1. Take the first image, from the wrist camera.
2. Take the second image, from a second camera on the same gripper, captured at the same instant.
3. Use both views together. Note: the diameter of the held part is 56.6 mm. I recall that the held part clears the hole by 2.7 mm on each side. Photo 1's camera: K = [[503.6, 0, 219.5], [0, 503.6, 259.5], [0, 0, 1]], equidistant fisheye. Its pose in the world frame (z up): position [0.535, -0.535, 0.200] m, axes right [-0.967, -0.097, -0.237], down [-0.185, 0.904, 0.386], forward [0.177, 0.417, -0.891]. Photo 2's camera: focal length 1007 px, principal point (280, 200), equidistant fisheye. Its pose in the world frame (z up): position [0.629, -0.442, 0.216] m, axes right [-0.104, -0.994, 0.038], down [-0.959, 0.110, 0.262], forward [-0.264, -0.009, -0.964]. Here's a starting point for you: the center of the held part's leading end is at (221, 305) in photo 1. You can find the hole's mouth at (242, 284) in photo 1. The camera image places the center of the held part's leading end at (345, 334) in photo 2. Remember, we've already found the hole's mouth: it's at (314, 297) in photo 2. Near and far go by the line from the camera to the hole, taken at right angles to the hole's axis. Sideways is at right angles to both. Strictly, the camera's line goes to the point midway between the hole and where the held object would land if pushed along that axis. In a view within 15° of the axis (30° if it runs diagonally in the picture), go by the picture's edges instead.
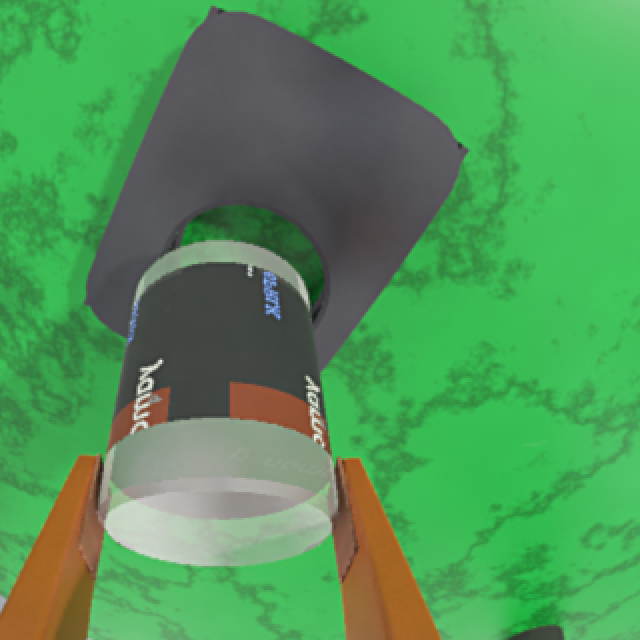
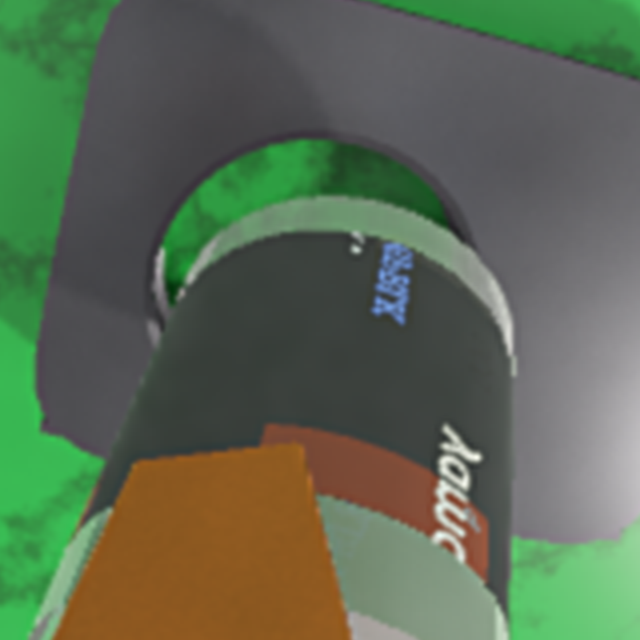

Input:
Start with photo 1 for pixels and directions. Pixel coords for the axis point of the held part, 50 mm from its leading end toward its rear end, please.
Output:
(219, 437)
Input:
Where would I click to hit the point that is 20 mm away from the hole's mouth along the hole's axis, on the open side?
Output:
(230, 310)
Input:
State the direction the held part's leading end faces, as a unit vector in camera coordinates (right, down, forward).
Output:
[0.01, -0.63, 0.78]
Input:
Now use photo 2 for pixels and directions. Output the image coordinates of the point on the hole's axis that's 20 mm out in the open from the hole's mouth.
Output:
(322, 338)
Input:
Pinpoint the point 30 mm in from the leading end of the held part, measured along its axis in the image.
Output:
(318, 458)
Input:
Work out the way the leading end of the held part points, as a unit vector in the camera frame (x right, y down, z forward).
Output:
[0.18, -0.50, 0.84]
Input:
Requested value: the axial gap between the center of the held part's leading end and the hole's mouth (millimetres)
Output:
24.9 mm
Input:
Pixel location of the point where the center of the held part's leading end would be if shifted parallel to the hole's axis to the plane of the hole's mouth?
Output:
(332, 284)
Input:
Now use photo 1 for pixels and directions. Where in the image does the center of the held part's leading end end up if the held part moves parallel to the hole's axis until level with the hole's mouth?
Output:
(237, 274)
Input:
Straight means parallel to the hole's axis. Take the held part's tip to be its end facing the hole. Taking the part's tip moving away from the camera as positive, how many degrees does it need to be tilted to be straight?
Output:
10°
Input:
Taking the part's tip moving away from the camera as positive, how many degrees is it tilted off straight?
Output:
-10°
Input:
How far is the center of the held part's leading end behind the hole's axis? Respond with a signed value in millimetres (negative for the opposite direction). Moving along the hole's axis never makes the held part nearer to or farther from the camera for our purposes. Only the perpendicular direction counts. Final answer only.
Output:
-3.0
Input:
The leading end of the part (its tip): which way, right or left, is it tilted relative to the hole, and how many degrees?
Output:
Left, 17°
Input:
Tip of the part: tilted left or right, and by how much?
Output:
Left by 17°
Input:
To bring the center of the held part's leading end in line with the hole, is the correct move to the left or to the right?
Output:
right
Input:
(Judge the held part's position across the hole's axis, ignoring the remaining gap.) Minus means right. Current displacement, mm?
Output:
3.3 mm
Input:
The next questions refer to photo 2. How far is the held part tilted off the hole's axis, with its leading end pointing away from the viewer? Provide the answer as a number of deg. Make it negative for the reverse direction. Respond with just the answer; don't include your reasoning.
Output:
-13
